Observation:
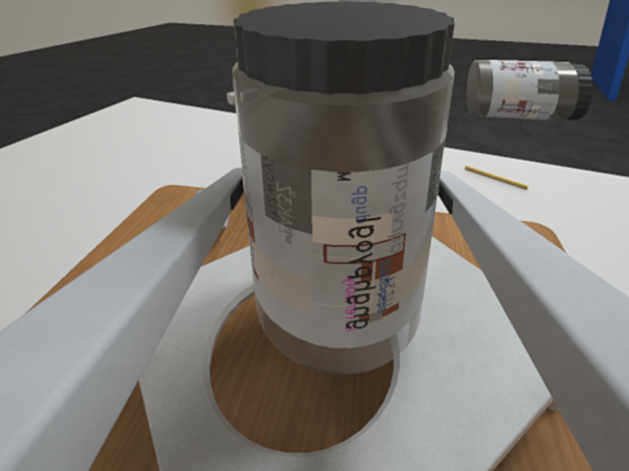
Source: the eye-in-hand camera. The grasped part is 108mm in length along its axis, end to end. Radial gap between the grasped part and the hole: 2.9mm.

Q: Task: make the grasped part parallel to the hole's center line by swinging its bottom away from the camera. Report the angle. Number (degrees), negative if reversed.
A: -2
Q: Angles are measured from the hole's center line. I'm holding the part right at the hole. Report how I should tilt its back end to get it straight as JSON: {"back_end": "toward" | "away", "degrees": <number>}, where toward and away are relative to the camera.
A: {"back_end": "away", "degrees": 2}
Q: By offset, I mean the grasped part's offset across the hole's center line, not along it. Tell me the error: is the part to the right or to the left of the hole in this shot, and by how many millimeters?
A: To the right, 14.2 millimeters
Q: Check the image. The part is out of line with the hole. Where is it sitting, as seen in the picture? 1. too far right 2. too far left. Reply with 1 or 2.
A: 1
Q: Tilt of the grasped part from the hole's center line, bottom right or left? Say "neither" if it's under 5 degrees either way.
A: neither
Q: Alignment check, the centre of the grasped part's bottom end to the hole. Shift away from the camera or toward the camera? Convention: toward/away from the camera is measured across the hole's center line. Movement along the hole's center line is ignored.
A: toward
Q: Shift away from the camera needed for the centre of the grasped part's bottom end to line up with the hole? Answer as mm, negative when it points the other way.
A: -9.6
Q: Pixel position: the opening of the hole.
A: [301, 341]
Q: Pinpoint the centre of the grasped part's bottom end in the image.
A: [337, 294]
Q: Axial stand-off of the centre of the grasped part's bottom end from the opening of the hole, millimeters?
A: 12.9 mm
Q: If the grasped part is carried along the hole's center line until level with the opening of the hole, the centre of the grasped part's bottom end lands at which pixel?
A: [337, 318]
